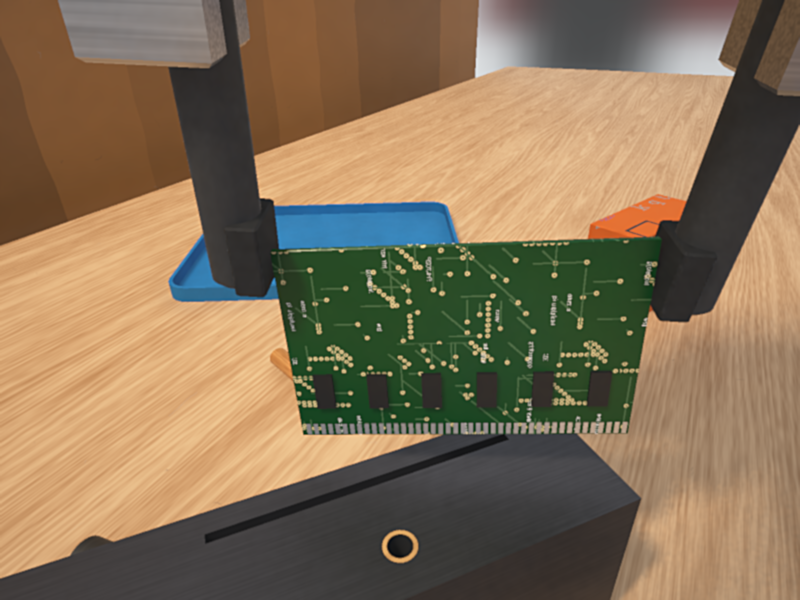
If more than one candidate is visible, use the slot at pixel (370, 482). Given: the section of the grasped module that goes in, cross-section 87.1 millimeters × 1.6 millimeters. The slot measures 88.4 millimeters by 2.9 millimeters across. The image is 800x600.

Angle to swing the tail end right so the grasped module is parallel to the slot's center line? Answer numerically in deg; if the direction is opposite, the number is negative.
2
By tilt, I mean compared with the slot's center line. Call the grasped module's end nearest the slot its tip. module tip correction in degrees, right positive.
-2
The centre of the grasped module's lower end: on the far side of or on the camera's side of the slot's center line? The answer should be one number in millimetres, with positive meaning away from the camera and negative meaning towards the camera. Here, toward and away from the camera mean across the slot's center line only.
5
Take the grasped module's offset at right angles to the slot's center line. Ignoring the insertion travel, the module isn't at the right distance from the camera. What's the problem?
It's too far from the camera.
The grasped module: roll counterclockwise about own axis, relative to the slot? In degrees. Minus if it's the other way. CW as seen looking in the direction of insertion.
-26
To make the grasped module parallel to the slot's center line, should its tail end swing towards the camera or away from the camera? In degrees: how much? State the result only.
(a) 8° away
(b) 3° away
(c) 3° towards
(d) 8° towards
c
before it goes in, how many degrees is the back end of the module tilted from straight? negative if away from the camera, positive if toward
-3°
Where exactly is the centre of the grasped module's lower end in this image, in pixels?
(461, 432)
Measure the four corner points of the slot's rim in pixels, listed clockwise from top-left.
(207, 533), (501, 434), (506, 440), (209, 542)
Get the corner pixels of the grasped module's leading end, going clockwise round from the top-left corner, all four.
(311, 431), (617, 429), (619, 434), (310, 435)
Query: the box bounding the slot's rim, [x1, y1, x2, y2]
[207, 434, 506, 542]
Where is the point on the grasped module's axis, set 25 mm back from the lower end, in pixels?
(460, 355)
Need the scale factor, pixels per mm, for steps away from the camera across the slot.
2.9
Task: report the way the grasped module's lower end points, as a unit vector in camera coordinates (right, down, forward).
[0.06, 0.89, 0.45]
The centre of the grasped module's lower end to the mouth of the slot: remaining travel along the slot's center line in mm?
14 mm
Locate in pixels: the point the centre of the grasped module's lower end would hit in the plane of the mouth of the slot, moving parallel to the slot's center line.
(459, 469)
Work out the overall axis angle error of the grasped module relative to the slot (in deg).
4
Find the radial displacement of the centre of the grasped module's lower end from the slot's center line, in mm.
26
